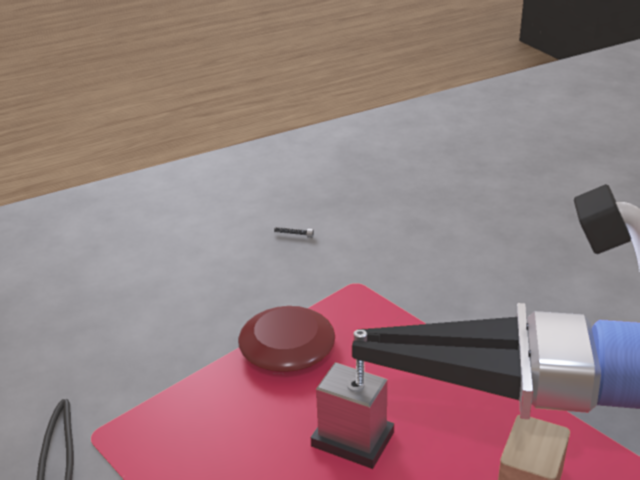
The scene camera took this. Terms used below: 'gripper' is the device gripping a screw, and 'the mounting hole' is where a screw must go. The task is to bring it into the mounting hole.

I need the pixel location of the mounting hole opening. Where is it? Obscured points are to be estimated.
(355, 383)
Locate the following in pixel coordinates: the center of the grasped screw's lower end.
(360, 383)
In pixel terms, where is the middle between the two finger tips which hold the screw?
(353, 343)
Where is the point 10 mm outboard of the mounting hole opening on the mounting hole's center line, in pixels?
(355, 373)
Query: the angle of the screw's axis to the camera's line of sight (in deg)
55°
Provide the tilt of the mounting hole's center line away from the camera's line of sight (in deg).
46°
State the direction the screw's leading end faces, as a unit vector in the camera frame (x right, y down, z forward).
[0.02, 0.91, 0.42]
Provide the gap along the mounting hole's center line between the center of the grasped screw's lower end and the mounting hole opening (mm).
3.2 mm
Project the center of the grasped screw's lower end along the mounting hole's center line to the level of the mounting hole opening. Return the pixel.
(360, 386)
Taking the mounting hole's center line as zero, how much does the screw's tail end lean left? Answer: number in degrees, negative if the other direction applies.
0
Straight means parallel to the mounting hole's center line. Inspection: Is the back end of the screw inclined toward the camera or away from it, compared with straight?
The back end is inclined 9° away from the camera.
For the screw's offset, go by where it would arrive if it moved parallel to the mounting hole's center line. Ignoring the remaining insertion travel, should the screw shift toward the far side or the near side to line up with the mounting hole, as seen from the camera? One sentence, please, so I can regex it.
It should shift toward the far side.
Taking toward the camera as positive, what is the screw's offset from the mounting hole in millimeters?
2.5 mm
